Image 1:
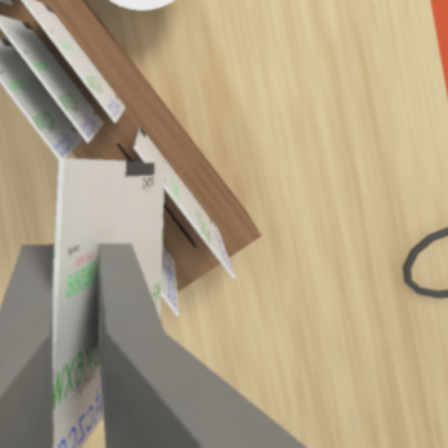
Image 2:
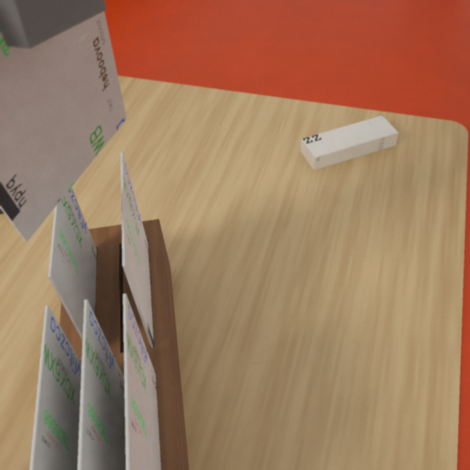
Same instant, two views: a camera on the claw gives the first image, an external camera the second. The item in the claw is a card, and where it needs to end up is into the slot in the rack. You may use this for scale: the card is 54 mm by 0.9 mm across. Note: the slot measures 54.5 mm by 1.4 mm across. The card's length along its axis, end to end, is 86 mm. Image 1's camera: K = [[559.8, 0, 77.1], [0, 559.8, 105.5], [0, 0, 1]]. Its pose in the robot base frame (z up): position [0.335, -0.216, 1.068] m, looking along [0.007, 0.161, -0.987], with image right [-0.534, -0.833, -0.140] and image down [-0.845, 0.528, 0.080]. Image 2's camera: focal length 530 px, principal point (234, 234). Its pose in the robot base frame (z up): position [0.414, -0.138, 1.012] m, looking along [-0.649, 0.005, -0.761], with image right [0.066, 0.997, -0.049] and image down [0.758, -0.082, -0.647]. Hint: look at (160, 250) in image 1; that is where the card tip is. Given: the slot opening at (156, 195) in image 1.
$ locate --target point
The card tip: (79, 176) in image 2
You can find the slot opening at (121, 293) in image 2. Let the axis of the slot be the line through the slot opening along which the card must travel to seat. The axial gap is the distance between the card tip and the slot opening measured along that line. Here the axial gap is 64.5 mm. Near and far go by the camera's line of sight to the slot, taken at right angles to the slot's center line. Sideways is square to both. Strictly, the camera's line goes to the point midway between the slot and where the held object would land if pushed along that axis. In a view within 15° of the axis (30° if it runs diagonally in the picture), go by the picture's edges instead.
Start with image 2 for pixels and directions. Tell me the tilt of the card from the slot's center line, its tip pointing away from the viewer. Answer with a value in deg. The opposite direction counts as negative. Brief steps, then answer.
If it were straight, the card would be seen about 50° from end-on
It's seen about 34° from end-on
Its back end leans 50 - 34 = 16° toward the viewer, so its tip points away from the viewer
Answer: +16
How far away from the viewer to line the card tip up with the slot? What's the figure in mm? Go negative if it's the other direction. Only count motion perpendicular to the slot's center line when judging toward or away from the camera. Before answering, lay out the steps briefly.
Image 2: tip at (79, 176), slot at (121, 293)
Image 1: tip at (160, 250), slot at (156, 195)
Let g be the gap along the axis, d the offset away from image 2's camera, and s the offset to the right in image 2
s ≈ 0.6 mm
In image 2 it looks 40.4 mm out along the axis: 0.6 g + 0.8 d = 40.4
In image 1 it looks 1.3 mm across the axis (right is positive): 0.8 d - 0.61 s = 1.3
Solving: g = 64.6 mm, d = 2.1 mm
Answer: -2.1
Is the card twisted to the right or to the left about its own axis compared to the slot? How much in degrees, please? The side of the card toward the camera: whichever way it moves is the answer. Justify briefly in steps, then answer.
Across its tip, its midline runs from (28, 238) to (123, 121)
Matched to the slot, that would run from (81, 248) to (76, 113)
So it's rolled about 37° to the left
Answer: 37° left
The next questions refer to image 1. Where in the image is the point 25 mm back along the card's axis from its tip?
(141, 263)
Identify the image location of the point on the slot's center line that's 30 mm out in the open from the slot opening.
(156, 214)
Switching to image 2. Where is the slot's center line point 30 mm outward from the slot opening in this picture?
(104, 248)
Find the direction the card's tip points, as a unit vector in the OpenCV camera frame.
[-0.05, 0.43, 0.90]
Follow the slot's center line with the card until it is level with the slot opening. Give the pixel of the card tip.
(121, 289)
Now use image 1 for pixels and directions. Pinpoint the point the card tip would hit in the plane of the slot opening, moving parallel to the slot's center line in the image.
(159, 199)
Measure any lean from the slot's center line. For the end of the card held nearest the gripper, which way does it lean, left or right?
left
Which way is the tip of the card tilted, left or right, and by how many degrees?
Right, 12 degrees
